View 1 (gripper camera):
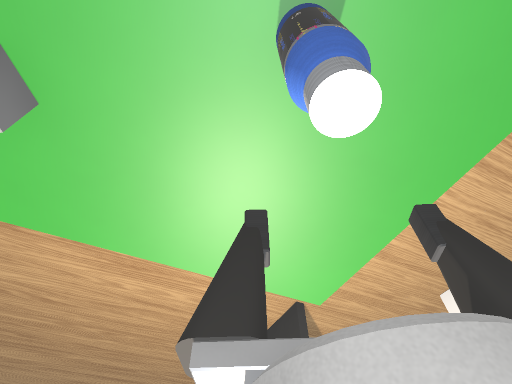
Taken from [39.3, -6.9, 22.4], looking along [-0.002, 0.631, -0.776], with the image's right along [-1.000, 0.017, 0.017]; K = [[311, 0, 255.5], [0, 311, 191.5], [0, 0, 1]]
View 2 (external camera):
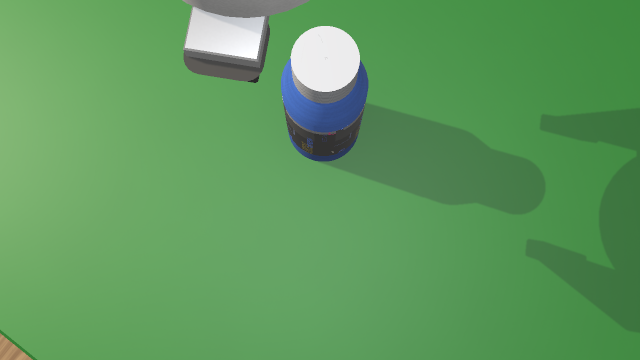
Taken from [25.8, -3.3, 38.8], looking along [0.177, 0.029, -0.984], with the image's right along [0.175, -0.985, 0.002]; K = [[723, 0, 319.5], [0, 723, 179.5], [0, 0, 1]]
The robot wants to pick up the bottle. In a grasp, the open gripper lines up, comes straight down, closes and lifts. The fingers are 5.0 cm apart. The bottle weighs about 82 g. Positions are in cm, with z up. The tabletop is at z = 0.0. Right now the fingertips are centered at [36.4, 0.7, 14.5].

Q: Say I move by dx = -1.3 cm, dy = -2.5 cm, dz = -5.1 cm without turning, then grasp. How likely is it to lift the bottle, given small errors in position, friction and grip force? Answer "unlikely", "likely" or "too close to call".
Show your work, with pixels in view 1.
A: Open fingertips: [292, 91] and [410, 87]
Their height above the table: 9.5 cm
Way in: clear.
The fingers overlap it by 1.5 cm from their tips.
Width at the pads: 2.8 cm
Once gripped, the pads press on it head-on.
Weight: about 82 g
Center of mass: [318, 59], 0.1 cm horizontally from the middle of where it's gripped
The pads can hold that.
Answer: likely

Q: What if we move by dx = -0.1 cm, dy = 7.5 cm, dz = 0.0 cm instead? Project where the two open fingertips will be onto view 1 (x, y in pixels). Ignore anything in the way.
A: [268, 325] and [367, 322]

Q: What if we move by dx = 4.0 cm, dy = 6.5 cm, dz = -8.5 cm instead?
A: [202, 201] and [274, 199]

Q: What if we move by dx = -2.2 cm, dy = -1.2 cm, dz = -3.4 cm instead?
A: [316, 136] and [438, 132]

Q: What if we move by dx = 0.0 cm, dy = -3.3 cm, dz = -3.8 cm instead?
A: [263, 84] and [395, 79]

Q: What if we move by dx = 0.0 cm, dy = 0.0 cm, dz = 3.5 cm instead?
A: [273, 308] and [463, 302]

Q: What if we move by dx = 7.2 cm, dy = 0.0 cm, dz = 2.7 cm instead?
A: [16, 288] and [193, 283]

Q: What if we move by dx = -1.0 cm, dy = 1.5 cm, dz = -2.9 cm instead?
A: [285, 195] and [396, 191]
